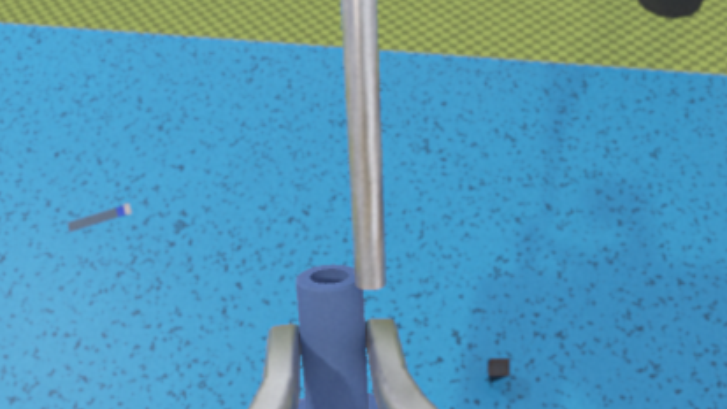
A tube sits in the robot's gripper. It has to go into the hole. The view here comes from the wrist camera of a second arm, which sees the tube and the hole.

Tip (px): (370, 283)
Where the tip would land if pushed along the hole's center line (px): (370, 284)
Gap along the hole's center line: 0 mm
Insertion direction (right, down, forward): [0.05, 0.94, 0.33]
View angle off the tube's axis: 67 degrees
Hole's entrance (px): (329, 276)

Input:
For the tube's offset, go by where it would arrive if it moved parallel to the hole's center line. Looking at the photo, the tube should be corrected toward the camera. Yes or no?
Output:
No
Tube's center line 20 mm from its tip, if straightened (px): (365, 158)
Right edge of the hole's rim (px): (348, 275)
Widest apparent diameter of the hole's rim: 39 px
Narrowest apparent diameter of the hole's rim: 15 px

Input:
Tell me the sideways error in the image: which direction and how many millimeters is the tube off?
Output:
Right, 7 mm
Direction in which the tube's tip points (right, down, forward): [0.05, 0.94, 0.33]
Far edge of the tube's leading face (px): (370, 277)
